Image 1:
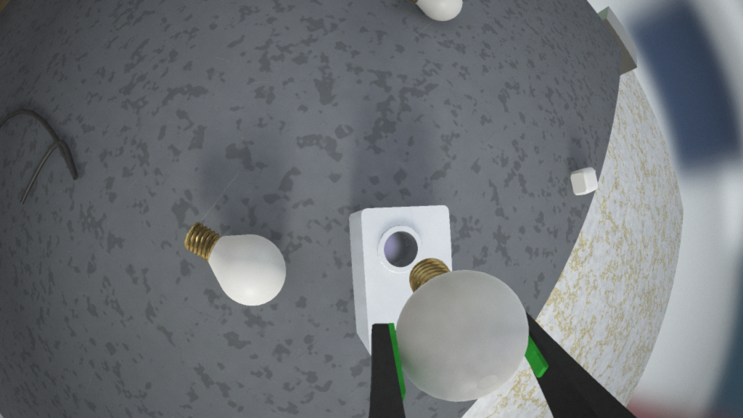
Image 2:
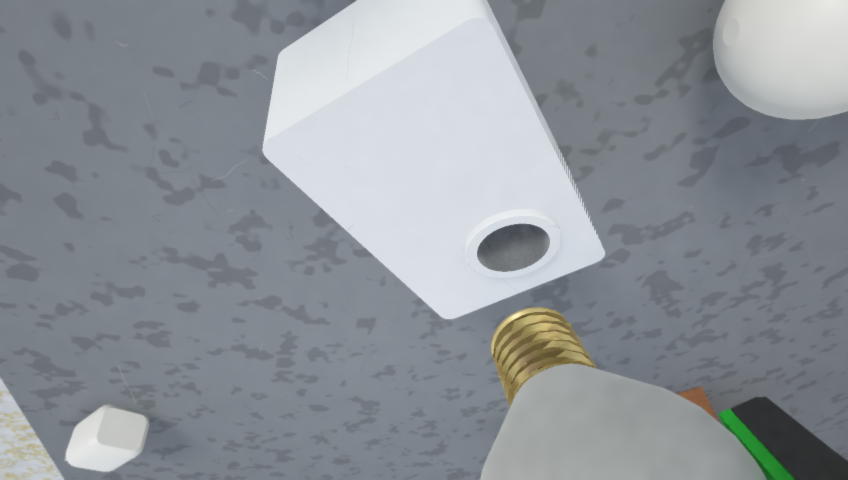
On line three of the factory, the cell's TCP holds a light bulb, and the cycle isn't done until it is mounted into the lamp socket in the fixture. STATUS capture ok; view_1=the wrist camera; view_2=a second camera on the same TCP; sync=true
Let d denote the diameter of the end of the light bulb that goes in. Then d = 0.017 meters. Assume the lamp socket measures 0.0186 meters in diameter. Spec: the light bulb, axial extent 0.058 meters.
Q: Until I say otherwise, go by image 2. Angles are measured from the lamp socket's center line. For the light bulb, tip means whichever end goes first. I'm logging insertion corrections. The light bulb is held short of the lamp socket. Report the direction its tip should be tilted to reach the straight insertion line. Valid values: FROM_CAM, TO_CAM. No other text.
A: TO_CAM
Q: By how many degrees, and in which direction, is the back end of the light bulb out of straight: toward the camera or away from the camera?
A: 19°, toward the camera
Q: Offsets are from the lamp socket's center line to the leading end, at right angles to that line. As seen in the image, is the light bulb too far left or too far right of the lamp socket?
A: Too far left
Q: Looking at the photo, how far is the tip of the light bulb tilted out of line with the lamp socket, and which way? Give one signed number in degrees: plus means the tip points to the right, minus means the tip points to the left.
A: -8°
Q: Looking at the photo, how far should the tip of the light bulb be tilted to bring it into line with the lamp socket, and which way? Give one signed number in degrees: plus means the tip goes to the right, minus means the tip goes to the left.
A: 8°
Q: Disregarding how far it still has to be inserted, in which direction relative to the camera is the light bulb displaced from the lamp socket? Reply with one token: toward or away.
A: toward
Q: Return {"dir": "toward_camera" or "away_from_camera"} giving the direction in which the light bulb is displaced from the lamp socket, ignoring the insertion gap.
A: {"dir": "toward_camera"}
